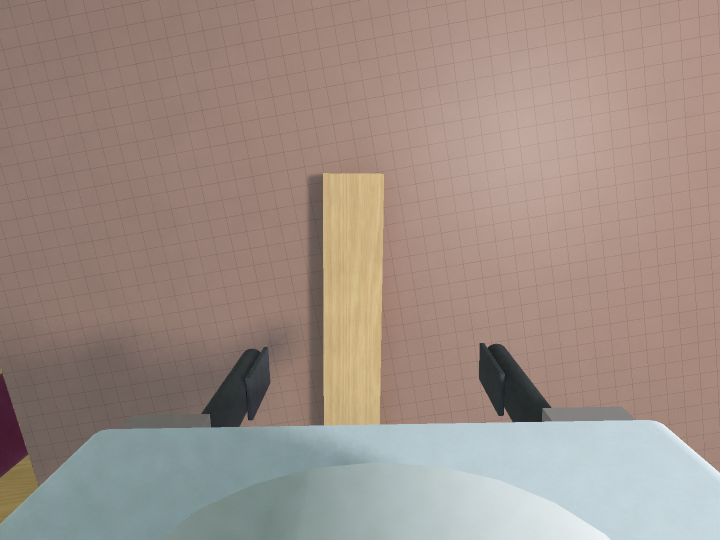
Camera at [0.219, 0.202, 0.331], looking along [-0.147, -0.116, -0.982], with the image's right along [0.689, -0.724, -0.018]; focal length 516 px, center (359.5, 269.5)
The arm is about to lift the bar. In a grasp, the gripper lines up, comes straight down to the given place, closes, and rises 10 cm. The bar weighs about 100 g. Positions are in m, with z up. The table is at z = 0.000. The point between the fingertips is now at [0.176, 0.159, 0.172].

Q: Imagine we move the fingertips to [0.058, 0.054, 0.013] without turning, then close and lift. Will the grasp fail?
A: Yes

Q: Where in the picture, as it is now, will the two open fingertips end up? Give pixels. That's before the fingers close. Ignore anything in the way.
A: [313, 498] and [412, 496]
